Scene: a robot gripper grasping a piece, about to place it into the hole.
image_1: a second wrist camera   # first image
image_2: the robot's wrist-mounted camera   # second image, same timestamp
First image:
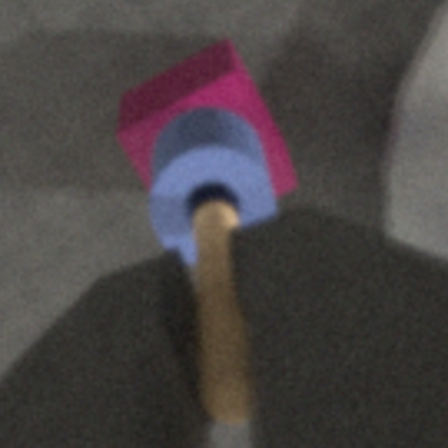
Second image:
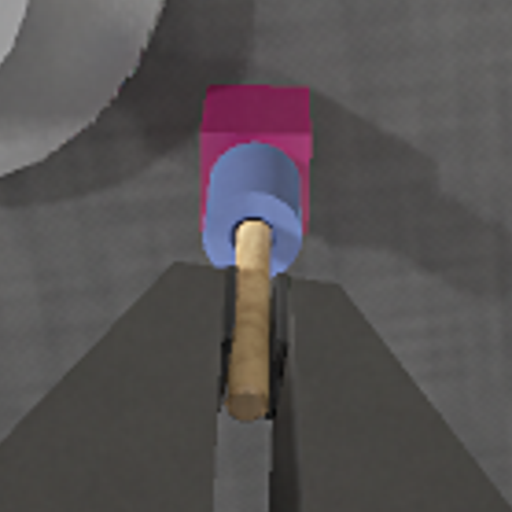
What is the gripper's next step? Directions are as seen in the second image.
Move the piece 1.0 mm away from the camera. Then slide it straight in.
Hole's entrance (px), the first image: [212, 207]
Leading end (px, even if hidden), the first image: [215, 221]
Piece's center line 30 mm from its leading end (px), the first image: [229, 358]
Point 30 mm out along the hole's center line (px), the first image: [226, 340]
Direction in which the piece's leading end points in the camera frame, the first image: [-0.04, -0.37, 0.93]
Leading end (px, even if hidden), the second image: [254, 233]
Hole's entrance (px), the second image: [252, 237]
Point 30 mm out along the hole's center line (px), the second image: [246, 372]
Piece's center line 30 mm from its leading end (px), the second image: [248, 369]
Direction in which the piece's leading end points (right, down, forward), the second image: [-0.05, -0.32, 0.95]
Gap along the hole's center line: 1.0 mm
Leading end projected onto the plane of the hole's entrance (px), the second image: [254, 230]
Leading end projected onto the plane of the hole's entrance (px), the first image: [214, 217]
